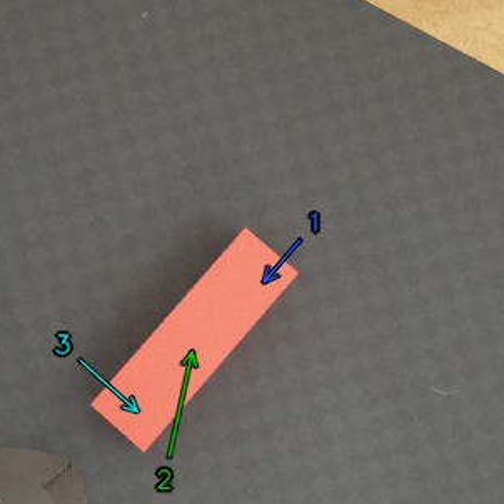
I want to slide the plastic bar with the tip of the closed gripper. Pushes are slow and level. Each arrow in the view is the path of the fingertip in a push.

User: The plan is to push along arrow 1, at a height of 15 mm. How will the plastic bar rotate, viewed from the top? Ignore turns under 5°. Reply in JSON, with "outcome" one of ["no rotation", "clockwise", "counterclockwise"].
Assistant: {"outcome": "no rotation"}
